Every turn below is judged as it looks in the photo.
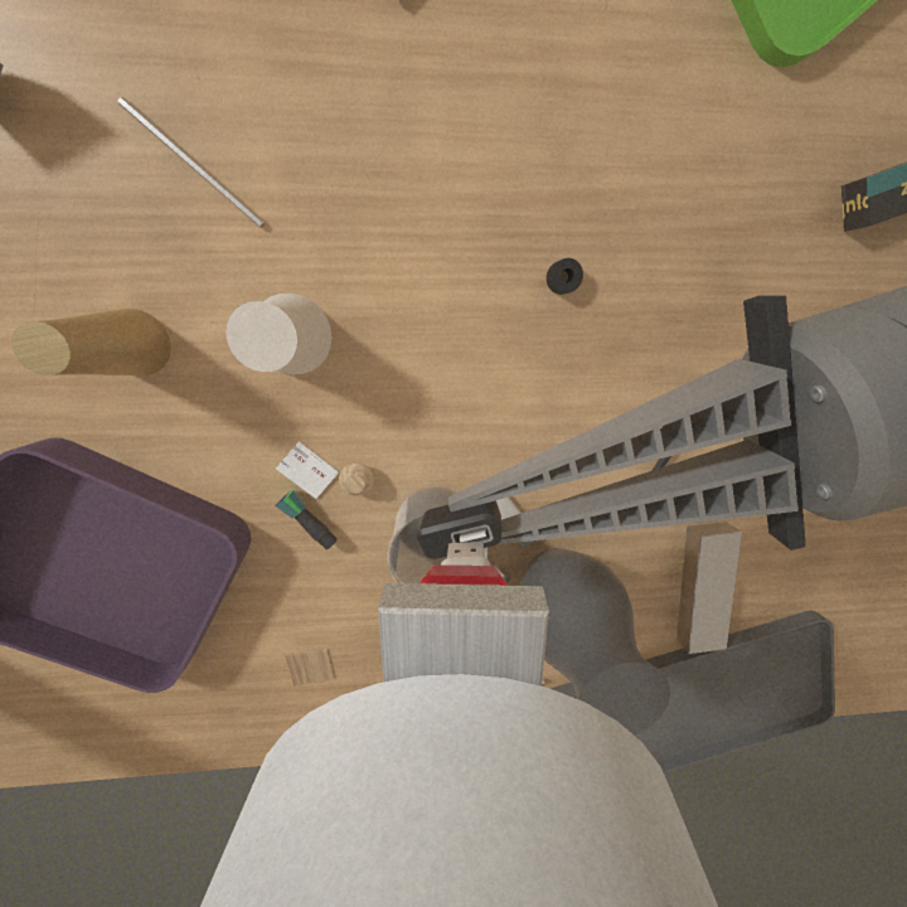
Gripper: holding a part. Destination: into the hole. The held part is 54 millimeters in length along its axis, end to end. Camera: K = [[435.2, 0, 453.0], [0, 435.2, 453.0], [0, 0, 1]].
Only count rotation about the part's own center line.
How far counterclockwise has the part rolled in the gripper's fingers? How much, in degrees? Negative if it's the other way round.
6
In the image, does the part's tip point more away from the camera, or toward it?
Away
